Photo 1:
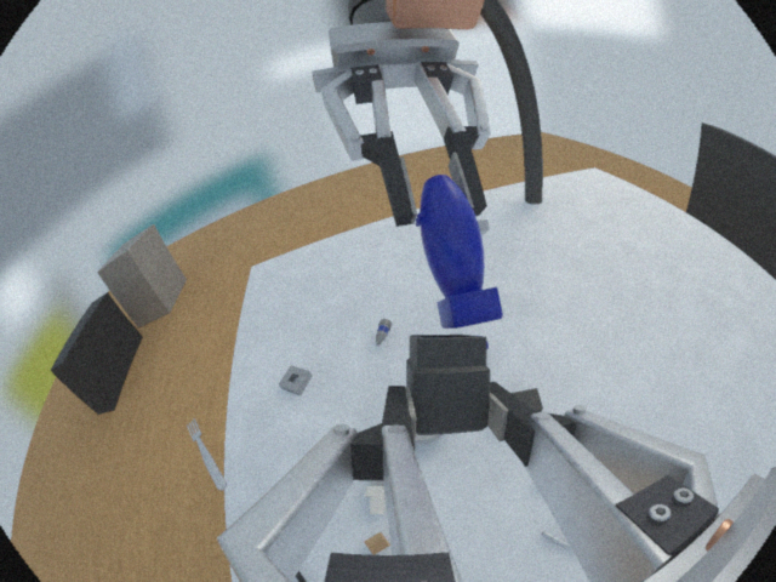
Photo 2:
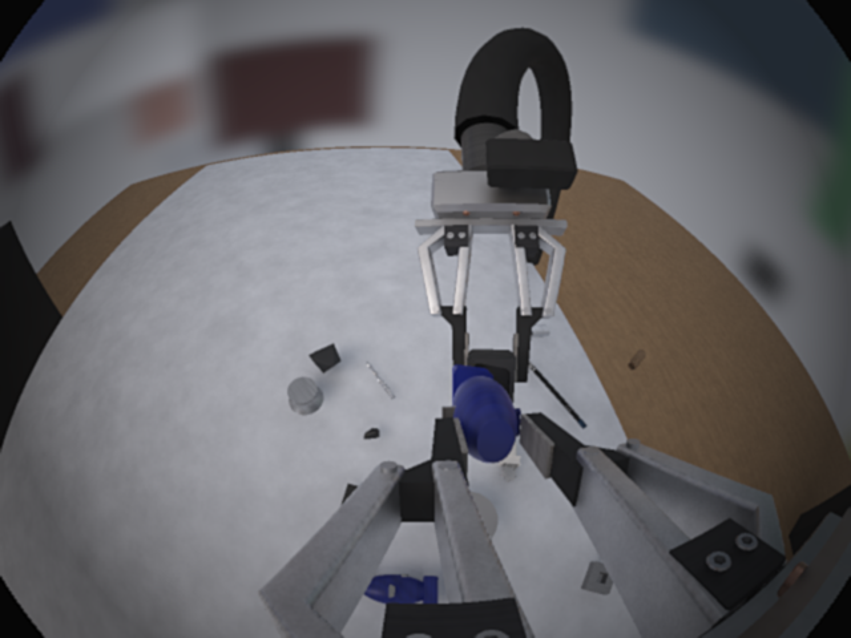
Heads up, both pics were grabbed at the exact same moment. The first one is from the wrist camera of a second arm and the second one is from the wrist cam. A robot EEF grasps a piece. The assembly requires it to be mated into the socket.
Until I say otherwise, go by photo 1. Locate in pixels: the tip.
[469, 324]
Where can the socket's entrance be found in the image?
[443, 335]
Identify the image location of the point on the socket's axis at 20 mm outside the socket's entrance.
[442, 291]
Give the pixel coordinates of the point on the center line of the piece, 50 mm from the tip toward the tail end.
[446, 218]
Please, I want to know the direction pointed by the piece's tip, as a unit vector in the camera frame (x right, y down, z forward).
[0.18, 0.98, -0.12]
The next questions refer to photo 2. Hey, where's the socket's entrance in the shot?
[490, 393]
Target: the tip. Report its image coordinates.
[470, 393]
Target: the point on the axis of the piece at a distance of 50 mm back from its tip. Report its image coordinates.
[486, 423]
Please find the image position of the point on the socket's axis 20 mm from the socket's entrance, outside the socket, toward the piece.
[491, 402]
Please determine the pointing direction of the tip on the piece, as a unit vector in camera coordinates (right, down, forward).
[0.01, -0.02, 1.00]
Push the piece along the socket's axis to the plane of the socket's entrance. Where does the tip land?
[470, 391]
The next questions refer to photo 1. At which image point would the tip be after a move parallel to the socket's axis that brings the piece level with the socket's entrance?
[469, 335]
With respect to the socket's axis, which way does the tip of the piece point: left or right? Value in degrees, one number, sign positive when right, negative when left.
10
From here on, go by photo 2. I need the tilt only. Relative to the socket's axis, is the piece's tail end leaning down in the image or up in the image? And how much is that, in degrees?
0°
